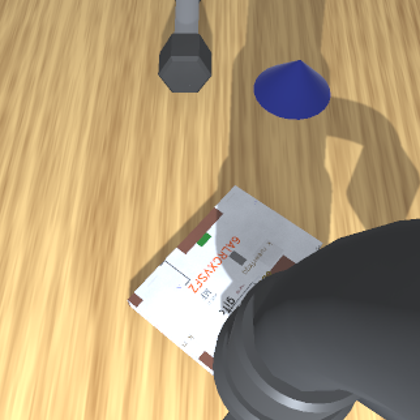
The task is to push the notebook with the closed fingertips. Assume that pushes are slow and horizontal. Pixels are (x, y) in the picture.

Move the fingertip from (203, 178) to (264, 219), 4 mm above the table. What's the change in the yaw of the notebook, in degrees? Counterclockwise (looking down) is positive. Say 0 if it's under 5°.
-24
